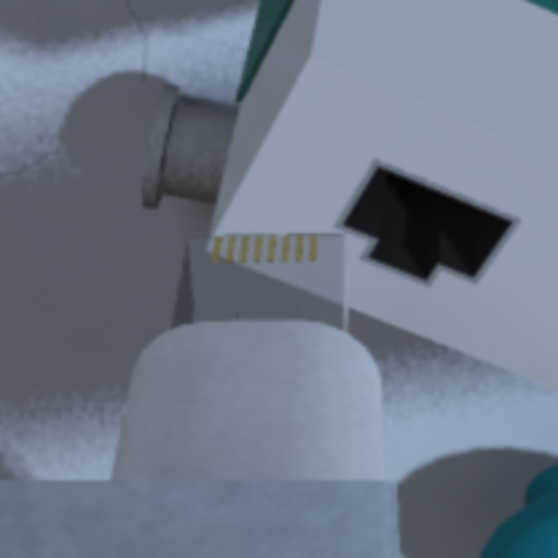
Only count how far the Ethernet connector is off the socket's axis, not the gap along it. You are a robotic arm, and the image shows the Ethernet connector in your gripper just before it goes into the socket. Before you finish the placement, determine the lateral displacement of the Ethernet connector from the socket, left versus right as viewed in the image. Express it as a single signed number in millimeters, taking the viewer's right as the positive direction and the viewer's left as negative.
-11.7 mm
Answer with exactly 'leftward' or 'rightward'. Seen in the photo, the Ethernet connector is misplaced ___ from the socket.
leftward
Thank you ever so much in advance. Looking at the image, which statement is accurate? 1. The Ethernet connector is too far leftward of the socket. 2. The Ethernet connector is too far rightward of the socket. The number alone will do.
1
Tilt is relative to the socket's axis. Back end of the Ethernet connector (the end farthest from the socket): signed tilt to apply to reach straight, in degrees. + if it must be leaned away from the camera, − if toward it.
10°
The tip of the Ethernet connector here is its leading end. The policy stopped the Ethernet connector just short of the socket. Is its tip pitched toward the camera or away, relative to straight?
Its tip is pitched away from the camera.
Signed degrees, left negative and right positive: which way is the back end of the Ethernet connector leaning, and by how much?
+4°
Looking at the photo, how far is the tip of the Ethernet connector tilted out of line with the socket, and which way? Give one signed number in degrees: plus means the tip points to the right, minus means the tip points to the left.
-4°
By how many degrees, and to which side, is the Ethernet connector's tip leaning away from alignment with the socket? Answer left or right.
4 degrees, left
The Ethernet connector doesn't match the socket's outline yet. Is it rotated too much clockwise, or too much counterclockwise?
It's rotated too much counterclockwise.
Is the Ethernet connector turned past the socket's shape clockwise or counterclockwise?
counterclockwise
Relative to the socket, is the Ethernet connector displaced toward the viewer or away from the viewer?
Toward the viewer
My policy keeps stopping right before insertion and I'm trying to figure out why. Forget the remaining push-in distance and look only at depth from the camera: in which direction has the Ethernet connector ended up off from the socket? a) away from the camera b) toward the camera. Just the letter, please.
b
